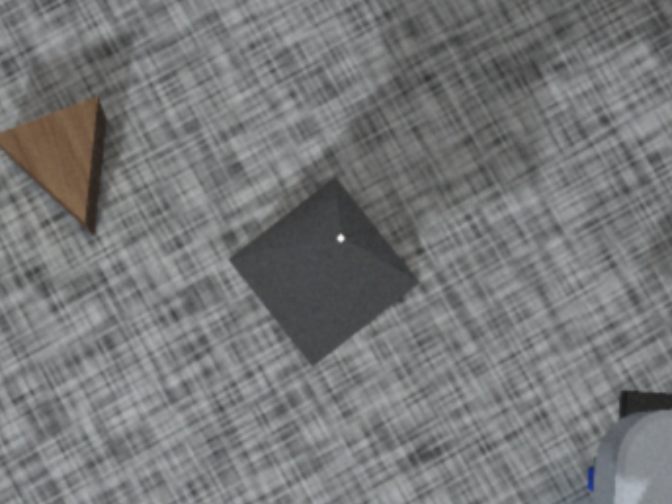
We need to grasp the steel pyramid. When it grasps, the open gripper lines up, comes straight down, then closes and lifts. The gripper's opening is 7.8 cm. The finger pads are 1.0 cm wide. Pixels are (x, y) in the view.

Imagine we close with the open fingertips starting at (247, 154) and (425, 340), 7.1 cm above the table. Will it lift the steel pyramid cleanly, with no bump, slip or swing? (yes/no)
yes
